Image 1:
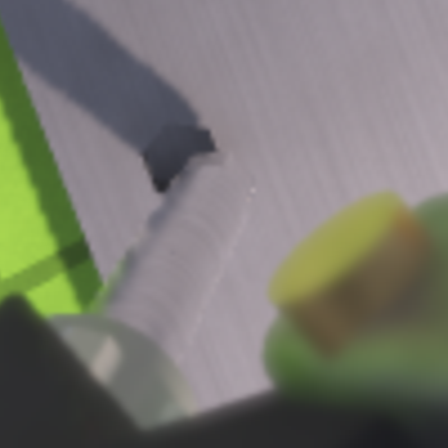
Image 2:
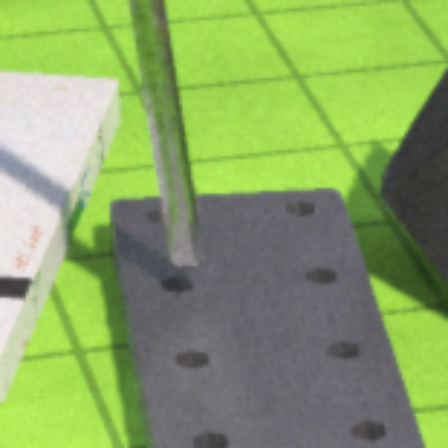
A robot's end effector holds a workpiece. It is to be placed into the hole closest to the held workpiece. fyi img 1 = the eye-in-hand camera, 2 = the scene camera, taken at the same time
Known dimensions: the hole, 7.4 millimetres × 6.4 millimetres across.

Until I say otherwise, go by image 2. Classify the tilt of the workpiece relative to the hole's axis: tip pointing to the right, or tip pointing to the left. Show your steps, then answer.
Tip at (188, 260)
50 mm back along its center line: (151, 30)
If it were straight, that would be at (184, 29)
The difference has a component of 32.6 px to the left
At about 5.24 px/mm, that's 32.6 / 5.24 = 6.2 mm
Its tail end leans asin(6.2 / 50) = 7° that way, so its tip points to the right
Final answer: Right
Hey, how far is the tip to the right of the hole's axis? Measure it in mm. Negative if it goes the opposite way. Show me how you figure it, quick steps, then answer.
Tip at (188, 260), hole at (176, 284)
Gap along the axis ≈ 6.5 mm
Pushed straight in, it lands at (188, 289)
Its miss has a component of 11.9 px to the right
Scale that way ≈ 4.94 px/mm
Offset = 11.9 / 4.94 = 2.4 mm
Final answer: 2.4
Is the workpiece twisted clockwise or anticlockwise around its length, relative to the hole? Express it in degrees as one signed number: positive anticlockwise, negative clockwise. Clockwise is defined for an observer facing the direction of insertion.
19
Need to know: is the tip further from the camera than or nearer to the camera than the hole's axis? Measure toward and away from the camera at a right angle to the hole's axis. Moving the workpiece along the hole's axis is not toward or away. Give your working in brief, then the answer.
Tip at (188, 260), hole at (176, 284)
Gap along the axis ≈ 6.5 mm
Pushed straight in, it lands at (188, 289)
Its miss has a component of 4.9 px nearer to the camera
Scale that way ≈ 2.38 px/mm
Offset = 4.9 / 2.38 = 2.1 mm
Final answer: Nearer
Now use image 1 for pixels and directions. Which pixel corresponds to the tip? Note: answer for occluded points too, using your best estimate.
(217, 186)
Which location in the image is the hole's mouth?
(182, 161)
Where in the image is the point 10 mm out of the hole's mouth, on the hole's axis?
(185, 176)
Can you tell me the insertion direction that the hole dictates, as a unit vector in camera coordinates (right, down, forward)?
[0.12, -0.08, 0.99]
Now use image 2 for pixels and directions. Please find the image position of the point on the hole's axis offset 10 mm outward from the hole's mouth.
(175, 240)
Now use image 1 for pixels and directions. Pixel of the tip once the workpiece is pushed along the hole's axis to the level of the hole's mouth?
(215, 176)
